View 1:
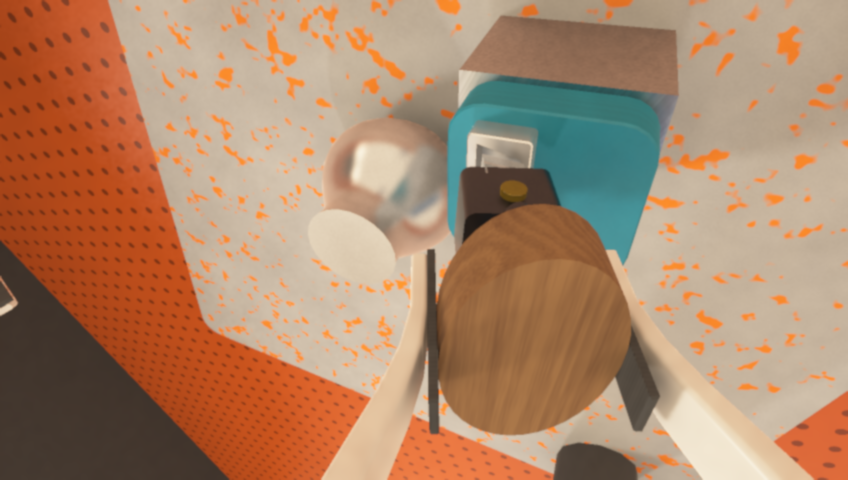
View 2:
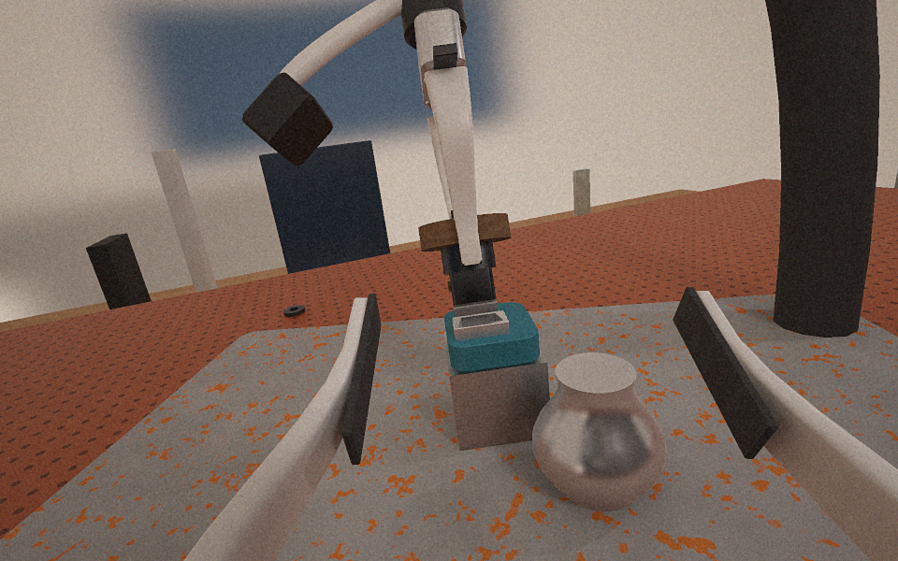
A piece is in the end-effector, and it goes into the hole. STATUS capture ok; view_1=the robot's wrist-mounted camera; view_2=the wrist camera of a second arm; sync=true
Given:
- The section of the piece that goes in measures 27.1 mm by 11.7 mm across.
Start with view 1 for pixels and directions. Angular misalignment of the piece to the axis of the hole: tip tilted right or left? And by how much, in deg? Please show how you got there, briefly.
Tip at x=497, y=192
50 mm back along its center line: x=523, y=327
If it were straight, that would be at x=443, y=318
The difference has a component of 76.2 px right
At about 4.62 px/mm, that's 76.2 / 4.62 = 16.5 mm
Its back end leans asin(16.5 / 50) = 19° that way, so its tip points left
Answer: left, 19°
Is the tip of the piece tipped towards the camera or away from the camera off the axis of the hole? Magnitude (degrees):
away, 6°
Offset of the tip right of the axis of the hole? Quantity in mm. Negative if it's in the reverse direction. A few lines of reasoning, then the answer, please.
Tip at x=497, y=192, hole at x=495, y=188
Gap along the axis ≈ 3.9 mm
Pushed straight in, it lands at x=500, y=185
Its miss has a component of 3.2 px right
Scale that way ≈ 3.35 px/mm
Offset = 3.2 / 3.35 = 1.0 mm
Answer: +1.0
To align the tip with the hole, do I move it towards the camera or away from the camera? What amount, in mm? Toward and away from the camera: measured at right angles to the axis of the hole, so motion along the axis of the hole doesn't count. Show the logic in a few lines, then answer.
View 1: tip at x=497, y=192, hole at x=495, y=188
View 2: tip at x=476, y=313, hole at x=479, y=319
Let g be the gap along the axis, d the offset away from view 1's camera, and s the offset to the right in view 1
s ≈ 0.9 mm
In view 1 it looks 0.9 mm out along the axis: 0.6 g + 0.8 d = 0.9
In view 2 it looks 4.1 mm out along the axis: 0.91 g - 0.07 d + 0.4 s = 4.1
Solving: g = 4.0 mm, d = -1.9 mm
Answer: away, 1.9 mm
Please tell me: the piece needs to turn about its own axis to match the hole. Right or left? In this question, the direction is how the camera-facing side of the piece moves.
left
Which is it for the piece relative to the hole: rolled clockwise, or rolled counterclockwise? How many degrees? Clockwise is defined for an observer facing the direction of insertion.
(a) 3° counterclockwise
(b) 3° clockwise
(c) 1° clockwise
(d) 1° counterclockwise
b
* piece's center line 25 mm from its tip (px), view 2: x=470, y=274
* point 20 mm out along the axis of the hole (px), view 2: x=476, y=290
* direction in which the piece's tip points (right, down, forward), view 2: [0.14, 0.99, -0.03]
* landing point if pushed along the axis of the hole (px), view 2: x=476, y=318
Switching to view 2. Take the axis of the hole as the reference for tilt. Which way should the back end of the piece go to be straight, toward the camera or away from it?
Toward the camera, by 20°.
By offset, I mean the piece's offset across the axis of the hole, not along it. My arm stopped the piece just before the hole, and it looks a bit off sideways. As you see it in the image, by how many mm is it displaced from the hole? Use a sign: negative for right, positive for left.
+1.7 mm
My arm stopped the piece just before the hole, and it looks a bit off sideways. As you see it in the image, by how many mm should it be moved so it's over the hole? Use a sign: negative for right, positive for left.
-1.7 mm
